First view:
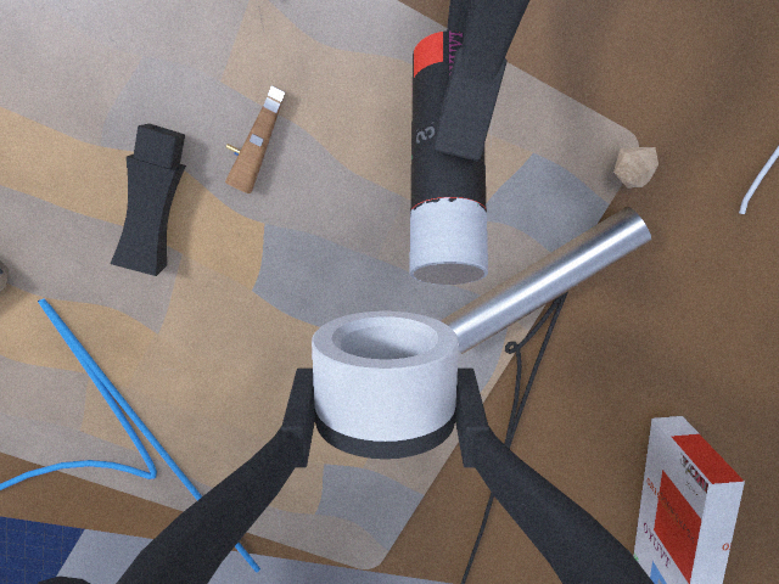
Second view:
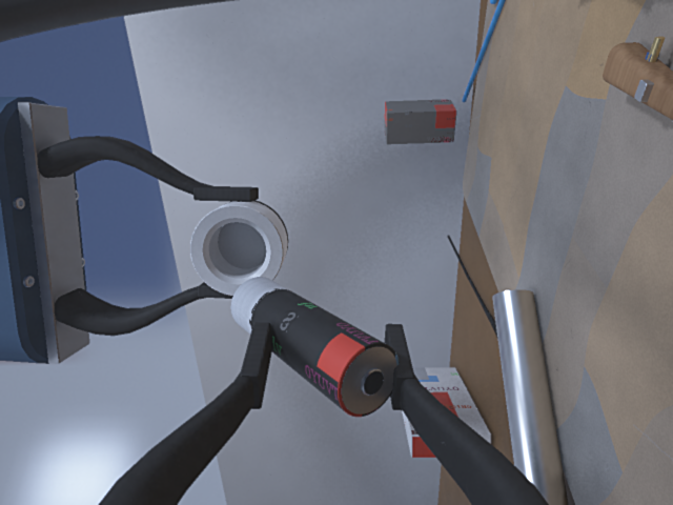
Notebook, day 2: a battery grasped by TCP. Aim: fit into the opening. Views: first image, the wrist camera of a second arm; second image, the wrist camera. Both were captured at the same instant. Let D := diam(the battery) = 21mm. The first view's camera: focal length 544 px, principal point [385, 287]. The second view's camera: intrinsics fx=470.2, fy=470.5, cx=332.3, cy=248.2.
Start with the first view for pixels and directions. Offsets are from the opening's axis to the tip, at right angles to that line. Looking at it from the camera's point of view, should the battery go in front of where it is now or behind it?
front
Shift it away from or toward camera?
Toward
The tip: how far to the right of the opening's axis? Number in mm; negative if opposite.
16.4
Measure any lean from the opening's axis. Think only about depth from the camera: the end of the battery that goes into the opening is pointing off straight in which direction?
Toward the camera
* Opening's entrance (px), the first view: [385, 336]
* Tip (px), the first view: [448, 274]
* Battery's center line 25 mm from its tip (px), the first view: [448, 189]
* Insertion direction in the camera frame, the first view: [0.00, 0.95, 0.31]
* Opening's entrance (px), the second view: [236, 251]
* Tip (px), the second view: [256, 302]
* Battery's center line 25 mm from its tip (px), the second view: [288, 324]
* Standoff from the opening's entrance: 13.7 mm
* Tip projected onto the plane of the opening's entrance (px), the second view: [261, 292]
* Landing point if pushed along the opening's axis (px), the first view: [446, 322]
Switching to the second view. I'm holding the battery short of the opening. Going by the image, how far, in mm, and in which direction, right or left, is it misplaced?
9.5 mm, right
